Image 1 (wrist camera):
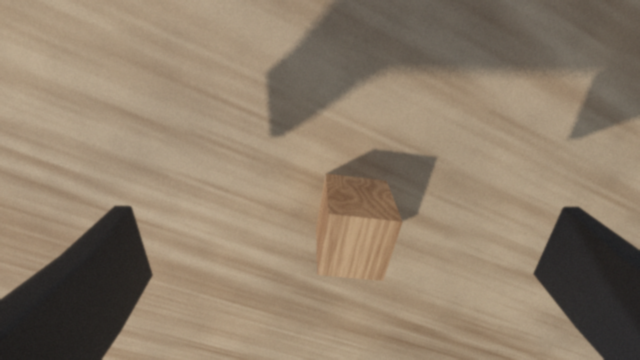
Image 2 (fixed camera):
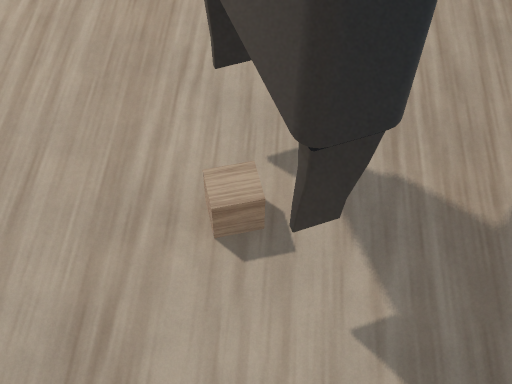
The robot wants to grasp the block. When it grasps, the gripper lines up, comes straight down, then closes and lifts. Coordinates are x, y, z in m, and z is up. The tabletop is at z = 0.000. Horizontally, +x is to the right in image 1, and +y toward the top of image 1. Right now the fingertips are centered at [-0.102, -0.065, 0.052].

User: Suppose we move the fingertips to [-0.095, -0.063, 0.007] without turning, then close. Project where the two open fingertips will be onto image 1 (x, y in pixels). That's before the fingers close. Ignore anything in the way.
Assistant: [212, 159] and [495, 161]

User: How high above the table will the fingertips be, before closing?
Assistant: 0.007 m

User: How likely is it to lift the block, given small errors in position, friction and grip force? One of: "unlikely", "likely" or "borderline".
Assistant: borderline
